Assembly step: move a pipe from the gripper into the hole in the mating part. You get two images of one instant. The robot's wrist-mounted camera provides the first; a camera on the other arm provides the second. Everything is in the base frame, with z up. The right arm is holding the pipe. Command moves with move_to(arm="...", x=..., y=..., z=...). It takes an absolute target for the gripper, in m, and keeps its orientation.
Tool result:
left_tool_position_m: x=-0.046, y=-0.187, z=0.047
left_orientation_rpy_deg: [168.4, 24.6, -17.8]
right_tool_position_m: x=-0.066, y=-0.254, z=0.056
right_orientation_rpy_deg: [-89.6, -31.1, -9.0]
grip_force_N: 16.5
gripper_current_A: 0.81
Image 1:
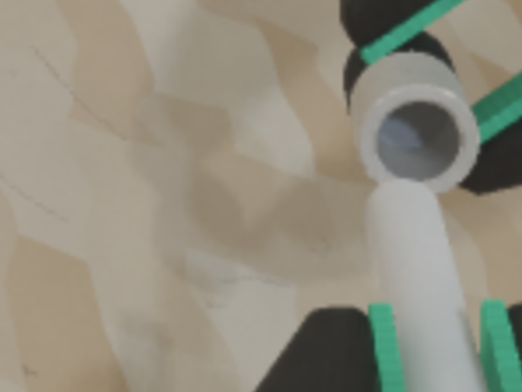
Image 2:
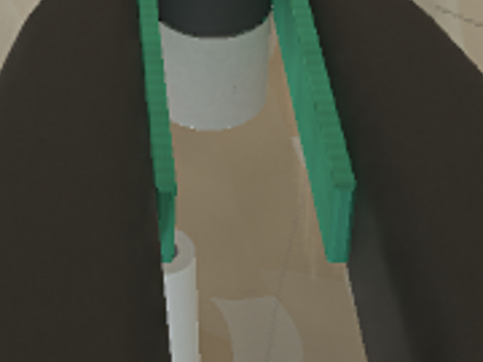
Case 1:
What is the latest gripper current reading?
0.81 A
